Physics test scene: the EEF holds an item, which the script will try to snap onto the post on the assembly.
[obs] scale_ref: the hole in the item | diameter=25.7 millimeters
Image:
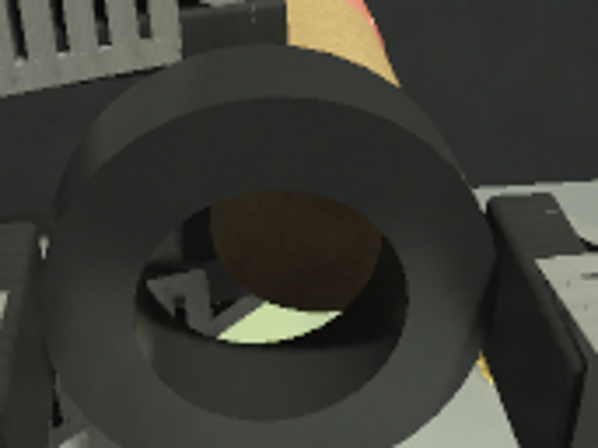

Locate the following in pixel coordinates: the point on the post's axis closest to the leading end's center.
(331, 228)
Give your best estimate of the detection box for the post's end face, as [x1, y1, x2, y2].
[209, 107, 444, 312]
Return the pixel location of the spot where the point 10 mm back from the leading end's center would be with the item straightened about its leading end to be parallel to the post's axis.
(268, 296)
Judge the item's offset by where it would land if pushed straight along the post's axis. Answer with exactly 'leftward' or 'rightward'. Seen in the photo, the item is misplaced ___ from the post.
leftward
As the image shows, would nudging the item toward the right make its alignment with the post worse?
No
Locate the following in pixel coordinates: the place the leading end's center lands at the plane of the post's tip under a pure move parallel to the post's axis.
(258, 228)
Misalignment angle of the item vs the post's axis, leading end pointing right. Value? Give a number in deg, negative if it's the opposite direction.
-1
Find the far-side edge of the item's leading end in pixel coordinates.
(295, 400)
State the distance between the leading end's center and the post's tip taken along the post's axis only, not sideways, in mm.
2.6
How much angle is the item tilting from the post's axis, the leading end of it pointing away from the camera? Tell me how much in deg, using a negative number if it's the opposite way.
2
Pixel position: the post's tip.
(328, 215)
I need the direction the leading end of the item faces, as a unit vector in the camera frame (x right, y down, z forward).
[-0.10, -0.48, 0.87]
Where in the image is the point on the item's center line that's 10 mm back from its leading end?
(268, 292)
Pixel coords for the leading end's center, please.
(260, 240)
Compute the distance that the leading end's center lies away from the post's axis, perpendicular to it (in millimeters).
7.5
